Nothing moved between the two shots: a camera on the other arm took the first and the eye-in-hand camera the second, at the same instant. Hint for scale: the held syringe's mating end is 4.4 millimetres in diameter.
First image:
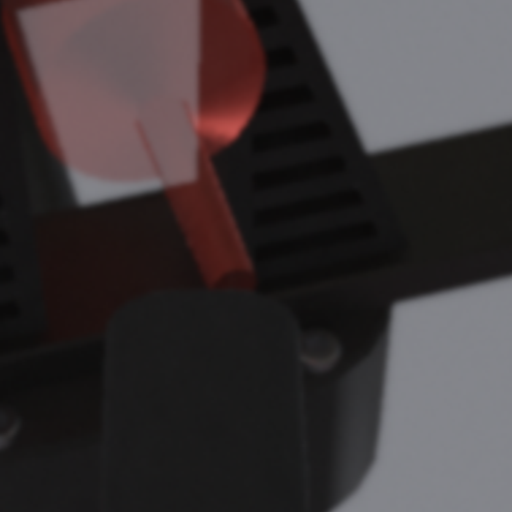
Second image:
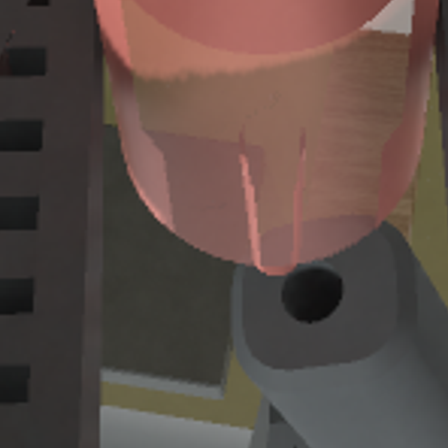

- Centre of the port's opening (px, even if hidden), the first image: (209, 334)
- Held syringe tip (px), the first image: (233, 286)
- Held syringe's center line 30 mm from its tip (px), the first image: (129, 38)
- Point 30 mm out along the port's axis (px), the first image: (204, 59)
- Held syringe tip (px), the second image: (276, 252)
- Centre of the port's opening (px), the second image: (312, 291)
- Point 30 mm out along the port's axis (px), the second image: (180, 112)
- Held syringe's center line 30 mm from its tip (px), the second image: (270, 69)
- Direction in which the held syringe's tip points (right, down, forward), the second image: [0.02, 0.58, 0.81]
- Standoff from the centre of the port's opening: 2.7 mm
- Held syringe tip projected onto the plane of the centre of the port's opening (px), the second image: (286, 267)
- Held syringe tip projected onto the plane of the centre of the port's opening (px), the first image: (234, 314)

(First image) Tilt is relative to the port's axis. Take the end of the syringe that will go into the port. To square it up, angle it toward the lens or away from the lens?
Away from the lens

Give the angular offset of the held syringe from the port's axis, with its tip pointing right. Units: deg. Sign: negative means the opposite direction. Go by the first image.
16.0

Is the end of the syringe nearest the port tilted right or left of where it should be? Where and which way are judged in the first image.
right

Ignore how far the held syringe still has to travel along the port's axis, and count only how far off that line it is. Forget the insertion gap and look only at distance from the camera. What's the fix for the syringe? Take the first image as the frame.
Move it away from the camera.

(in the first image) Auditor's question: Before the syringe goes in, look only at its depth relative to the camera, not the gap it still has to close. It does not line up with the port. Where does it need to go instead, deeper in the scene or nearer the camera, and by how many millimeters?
Deeper in the scene, 2.2 mm

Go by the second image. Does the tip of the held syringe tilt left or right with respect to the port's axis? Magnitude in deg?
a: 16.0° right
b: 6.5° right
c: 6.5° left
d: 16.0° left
d

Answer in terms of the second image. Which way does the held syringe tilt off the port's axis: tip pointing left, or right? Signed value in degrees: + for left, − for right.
16.0

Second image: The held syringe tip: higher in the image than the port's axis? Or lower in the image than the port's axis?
Higher

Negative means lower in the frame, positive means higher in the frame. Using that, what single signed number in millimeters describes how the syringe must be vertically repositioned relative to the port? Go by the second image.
-2.2 mm
